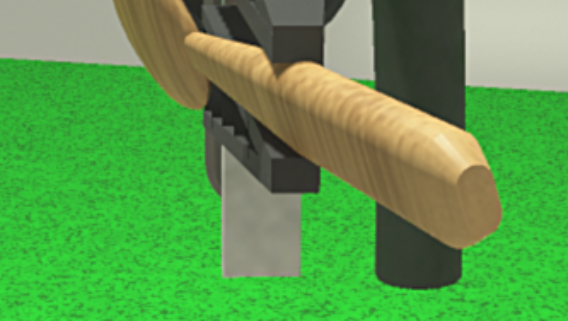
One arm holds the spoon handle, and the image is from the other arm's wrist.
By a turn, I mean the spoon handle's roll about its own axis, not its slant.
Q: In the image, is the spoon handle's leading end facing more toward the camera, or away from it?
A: Toward
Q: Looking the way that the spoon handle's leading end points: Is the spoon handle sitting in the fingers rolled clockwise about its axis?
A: Yes
